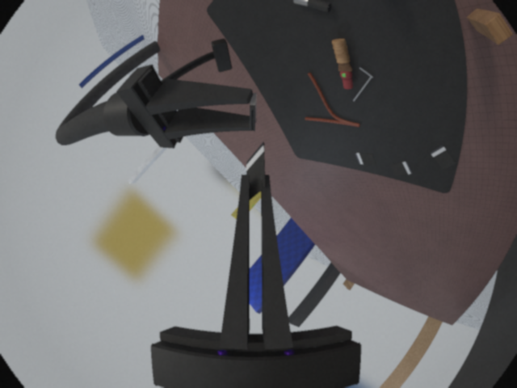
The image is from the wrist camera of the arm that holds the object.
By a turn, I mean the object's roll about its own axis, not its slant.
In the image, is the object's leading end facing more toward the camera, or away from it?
Away

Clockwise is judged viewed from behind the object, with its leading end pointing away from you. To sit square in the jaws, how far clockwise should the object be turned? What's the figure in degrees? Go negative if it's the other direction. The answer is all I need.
-29
